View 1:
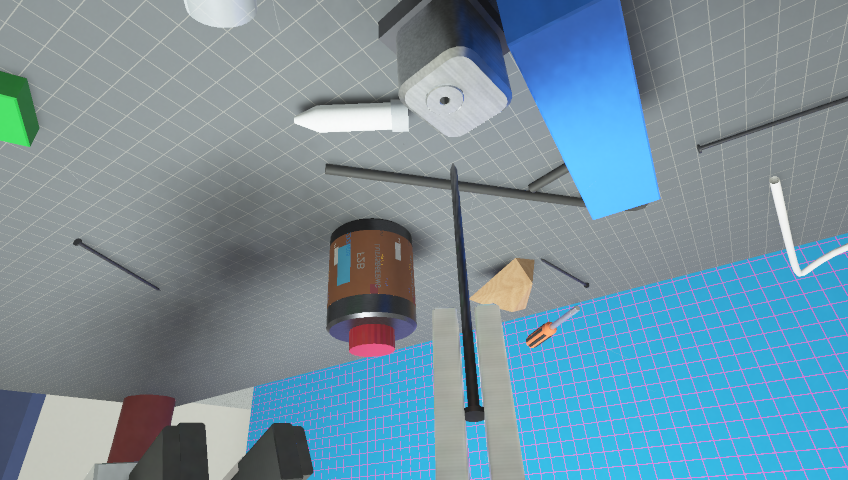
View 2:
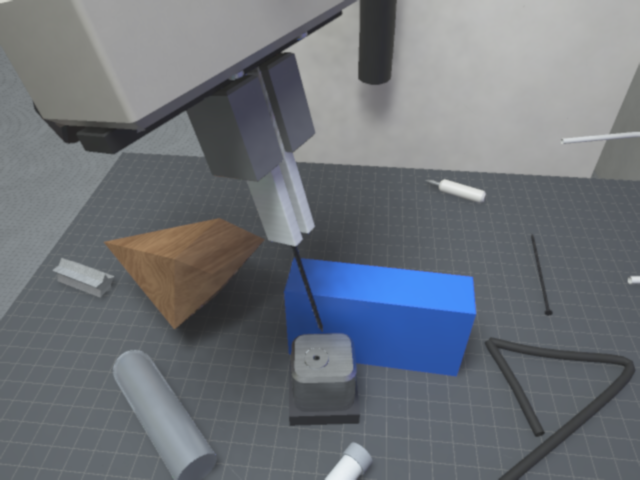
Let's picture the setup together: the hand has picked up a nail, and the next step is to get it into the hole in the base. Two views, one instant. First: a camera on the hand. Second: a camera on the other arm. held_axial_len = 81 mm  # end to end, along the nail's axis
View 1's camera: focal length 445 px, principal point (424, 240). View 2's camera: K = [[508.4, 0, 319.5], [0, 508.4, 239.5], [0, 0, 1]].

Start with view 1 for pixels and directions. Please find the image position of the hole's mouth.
(444, 101)
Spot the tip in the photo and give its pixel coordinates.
(452, 163)
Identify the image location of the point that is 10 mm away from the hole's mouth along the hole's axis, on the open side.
(447, 122)
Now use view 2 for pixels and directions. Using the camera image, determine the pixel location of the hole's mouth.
(316, 357)
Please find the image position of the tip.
(322, 331)
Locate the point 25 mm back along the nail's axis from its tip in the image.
(309, 293)
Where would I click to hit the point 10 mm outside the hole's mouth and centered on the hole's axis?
(316, 346)
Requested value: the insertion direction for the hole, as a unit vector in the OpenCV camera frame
[0.00, 0.74, 0.67]
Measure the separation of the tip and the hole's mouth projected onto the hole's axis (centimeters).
2.40 cm
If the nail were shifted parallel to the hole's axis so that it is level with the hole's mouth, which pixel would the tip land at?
(322, 360)
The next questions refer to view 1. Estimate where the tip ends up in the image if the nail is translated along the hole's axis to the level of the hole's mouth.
(446, 108)
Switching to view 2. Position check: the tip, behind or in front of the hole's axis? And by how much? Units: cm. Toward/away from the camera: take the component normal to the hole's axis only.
In front, 0.18 cm
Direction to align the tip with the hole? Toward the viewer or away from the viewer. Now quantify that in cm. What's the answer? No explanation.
Away, 0.18 cm
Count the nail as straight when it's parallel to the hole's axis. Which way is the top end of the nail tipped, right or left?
It's tipped left.
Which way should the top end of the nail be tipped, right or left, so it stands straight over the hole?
It should be tipped right.
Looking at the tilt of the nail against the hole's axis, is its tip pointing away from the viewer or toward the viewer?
Toward
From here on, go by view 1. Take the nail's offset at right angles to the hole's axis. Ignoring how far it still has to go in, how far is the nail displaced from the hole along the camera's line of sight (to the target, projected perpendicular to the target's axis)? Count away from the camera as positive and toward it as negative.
+3.6 mm
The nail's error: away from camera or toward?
Away from the camera.
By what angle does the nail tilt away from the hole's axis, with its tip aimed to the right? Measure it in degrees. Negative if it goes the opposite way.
1
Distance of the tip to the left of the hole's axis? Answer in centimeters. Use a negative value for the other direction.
-0.01
